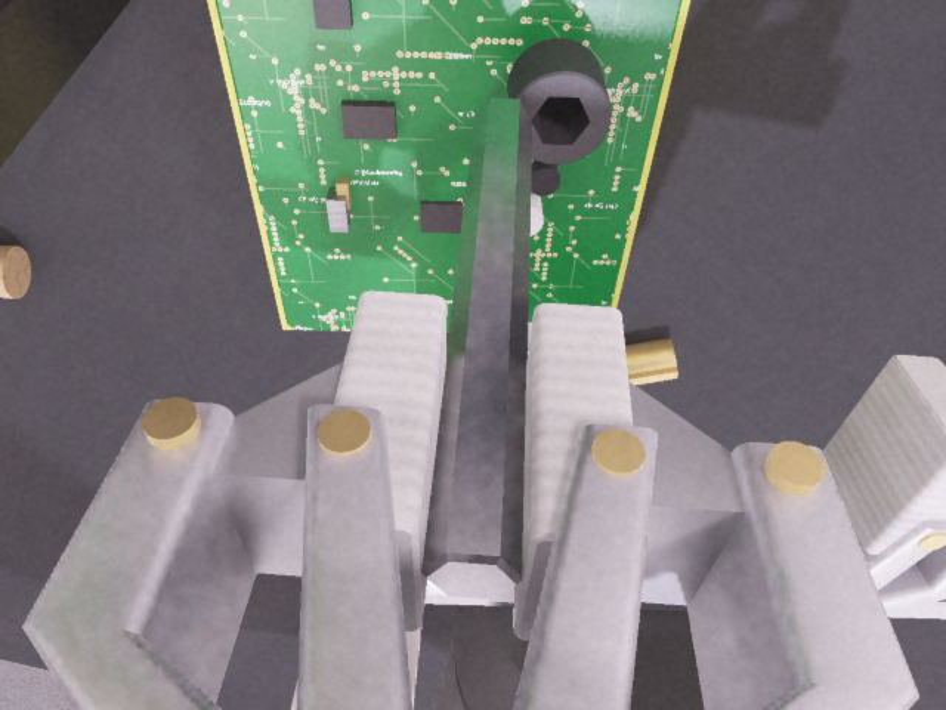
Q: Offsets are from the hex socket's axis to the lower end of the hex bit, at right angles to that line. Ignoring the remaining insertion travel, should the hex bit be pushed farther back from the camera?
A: Yes.
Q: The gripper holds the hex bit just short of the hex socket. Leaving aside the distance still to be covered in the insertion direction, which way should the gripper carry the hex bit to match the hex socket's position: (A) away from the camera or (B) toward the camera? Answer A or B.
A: A
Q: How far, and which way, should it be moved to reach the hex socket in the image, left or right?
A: 9 mm right
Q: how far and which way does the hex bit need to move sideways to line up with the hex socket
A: 9 mm right
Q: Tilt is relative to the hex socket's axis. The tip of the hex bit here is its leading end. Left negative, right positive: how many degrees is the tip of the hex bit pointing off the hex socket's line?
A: 4°
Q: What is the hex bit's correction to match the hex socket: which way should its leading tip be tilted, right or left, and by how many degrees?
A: Left, 4 degrees
